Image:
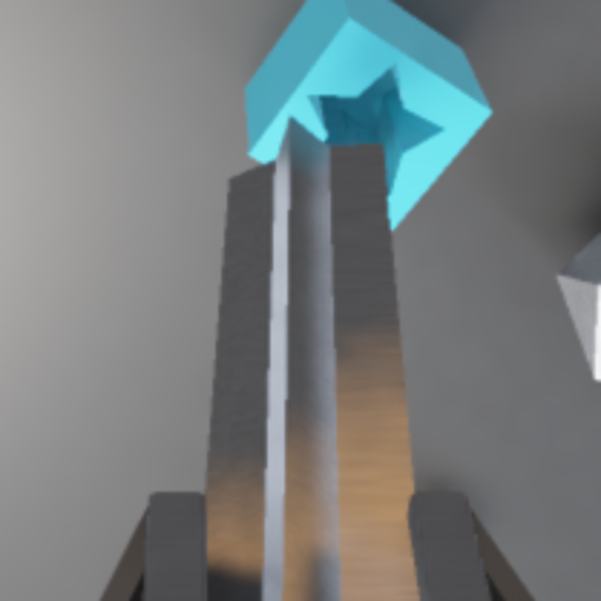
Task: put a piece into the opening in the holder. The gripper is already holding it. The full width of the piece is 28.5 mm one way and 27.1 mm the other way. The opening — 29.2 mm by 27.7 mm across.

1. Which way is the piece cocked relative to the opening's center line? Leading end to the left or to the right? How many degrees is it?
6° right
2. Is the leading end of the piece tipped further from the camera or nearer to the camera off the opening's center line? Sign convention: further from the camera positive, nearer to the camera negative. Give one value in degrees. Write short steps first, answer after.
If it were straight, the piece would be seen about 28° from end-on
It's seen about 36° from end-on
Its back end leans 36 - 28 = 8° further from the camera, so its leading end points nearer to the camera
Answer: -8
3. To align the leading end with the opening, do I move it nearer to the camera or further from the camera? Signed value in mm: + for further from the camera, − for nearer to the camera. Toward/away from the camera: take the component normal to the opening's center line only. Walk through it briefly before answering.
Leading end at (311, 181), opening at (369, 133)
Gap along the axis ≈ 23.0 mm
Pushed straight in, it lands at (302, 126)
Its miss has a component of 22.0 px nearer to the camera
Scale that way ≈ 4.6 px/mm
Offset = 22.0 / 4.6 = 4.8 mm
Answer: 4.8
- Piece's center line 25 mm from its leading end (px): (312, 271)
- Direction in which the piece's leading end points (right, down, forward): [0.06, -0.70, 0.72]
